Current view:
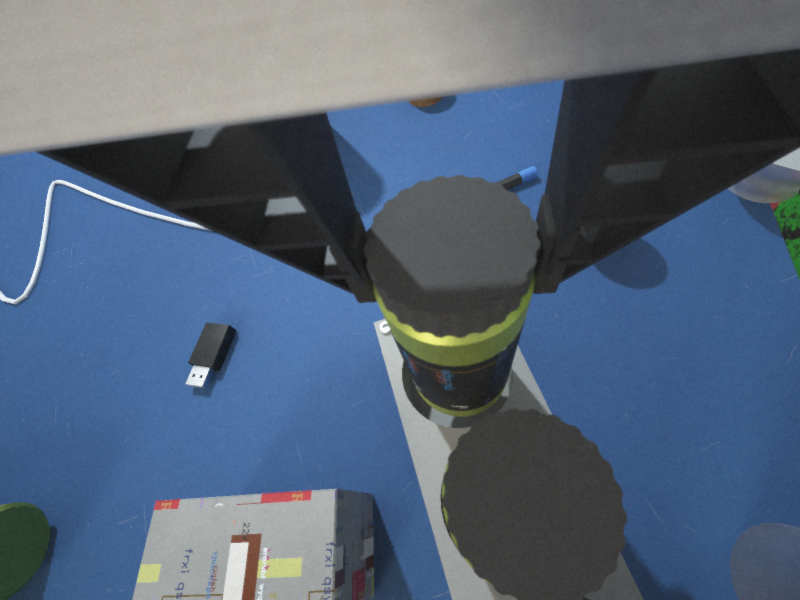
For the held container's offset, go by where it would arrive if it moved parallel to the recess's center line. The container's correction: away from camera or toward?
Away from the camera.

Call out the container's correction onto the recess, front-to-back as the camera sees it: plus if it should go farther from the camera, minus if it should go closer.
+1.4 mm

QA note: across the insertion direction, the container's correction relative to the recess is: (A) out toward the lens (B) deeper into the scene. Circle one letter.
B

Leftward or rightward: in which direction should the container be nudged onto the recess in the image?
Leftward

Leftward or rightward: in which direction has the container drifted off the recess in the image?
Rightward
